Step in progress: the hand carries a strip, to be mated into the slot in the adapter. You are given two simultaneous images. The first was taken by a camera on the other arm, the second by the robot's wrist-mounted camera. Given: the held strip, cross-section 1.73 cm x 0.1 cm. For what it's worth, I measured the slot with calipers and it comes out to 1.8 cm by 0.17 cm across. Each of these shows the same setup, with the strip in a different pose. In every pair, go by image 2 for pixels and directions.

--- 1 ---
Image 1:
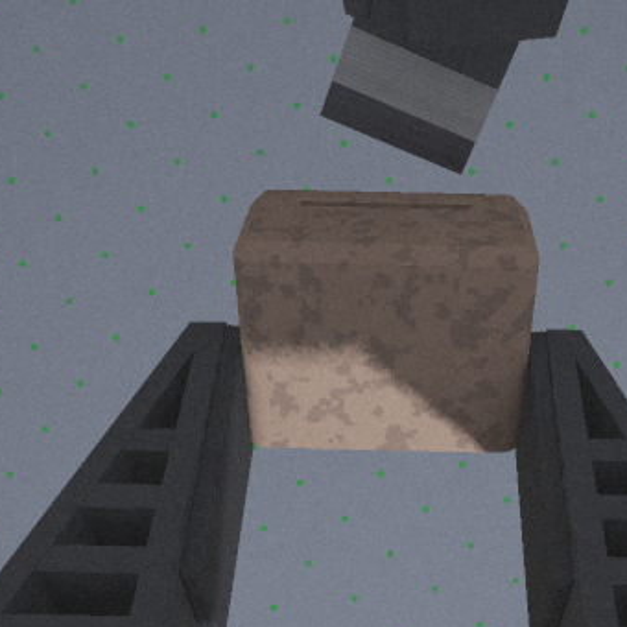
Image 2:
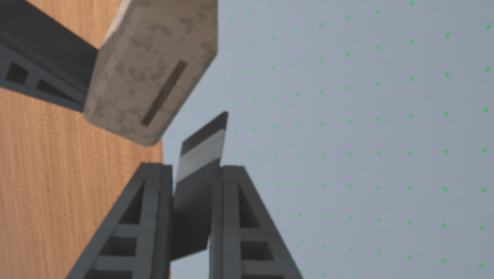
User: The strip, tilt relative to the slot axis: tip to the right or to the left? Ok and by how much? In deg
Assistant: 5.6° right
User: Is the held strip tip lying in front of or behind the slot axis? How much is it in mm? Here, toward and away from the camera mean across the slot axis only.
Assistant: 5 mm behind
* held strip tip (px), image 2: (204, 128)

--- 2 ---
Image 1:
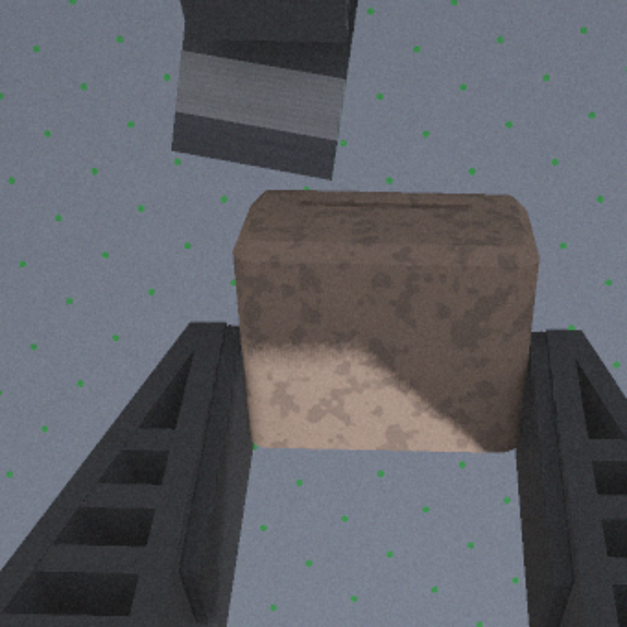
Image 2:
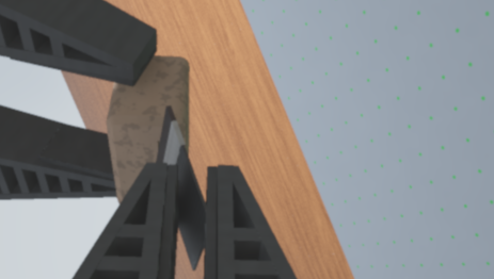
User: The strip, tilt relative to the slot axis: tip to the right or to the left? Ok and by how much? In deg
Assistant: 19.5° left
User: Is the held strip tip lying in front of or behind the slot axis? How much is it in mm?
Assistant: 14 mm in front
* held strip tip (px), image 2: (162, 135)

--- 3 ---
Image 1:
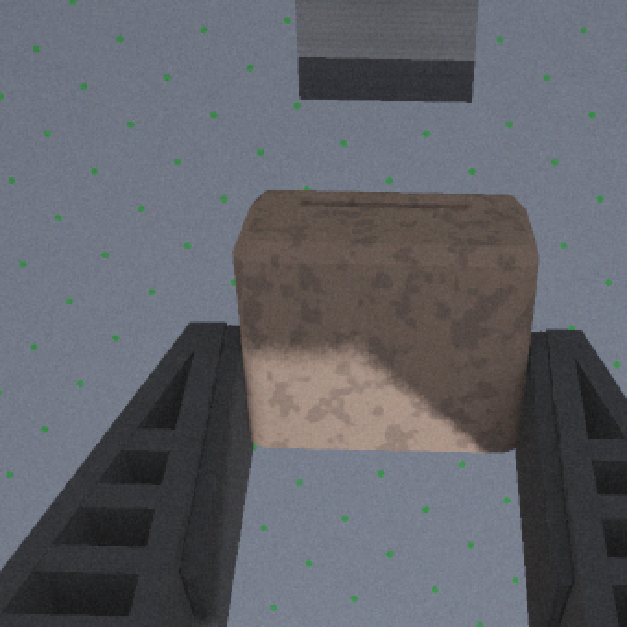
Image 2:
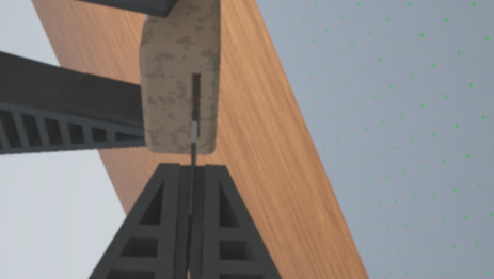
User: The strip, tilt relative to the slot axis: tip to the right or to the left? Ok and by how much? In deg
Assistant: 0.0°
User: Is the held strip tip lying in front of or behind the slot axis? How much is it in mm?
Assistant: 0 mm
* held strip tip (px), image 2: (194, 141)

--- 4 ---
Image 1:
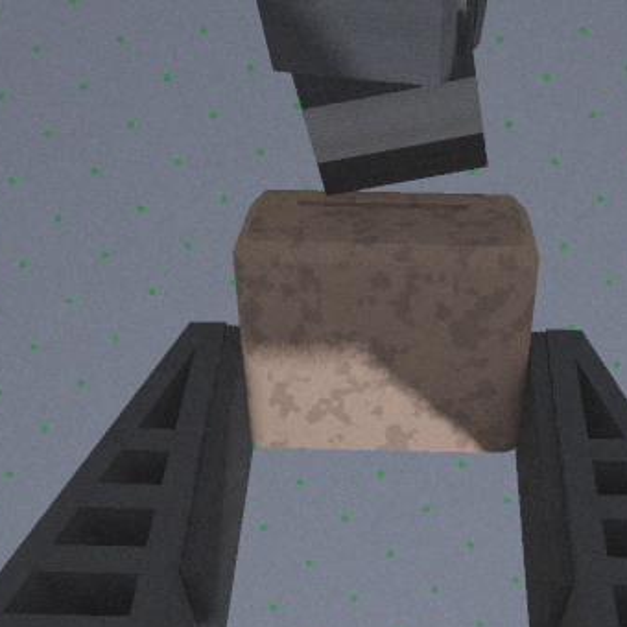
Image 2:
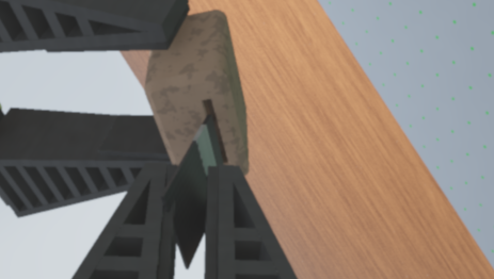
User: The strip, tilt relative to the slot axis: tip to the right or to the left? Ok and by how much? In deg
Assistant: 15.9° right
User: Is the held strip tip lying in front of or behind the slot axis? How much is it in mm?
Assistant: 2 mm behind
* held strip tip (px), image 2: (218, 150)

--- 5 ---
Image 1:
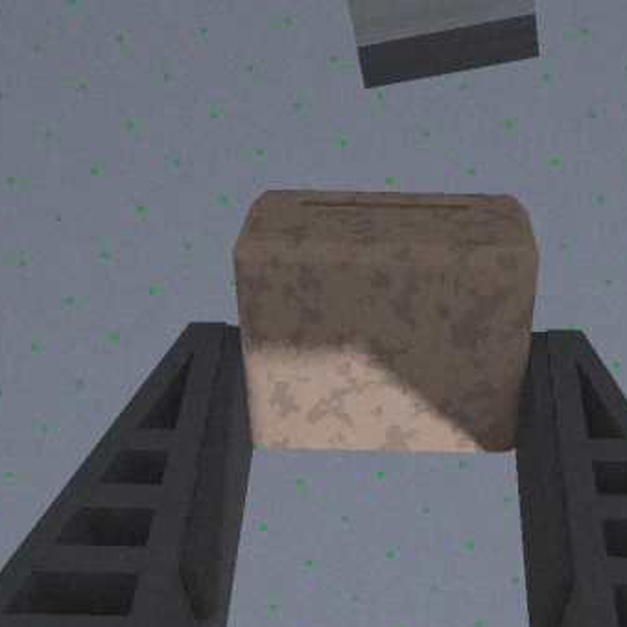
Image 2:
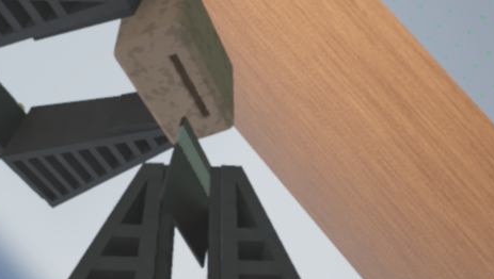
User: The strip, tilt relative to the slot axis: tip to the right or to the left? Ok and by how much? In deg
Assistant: 5.8° right
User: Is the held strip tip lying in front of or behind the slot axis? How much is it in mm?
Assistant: 6 mm behind
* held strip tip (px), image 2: (201, 149)
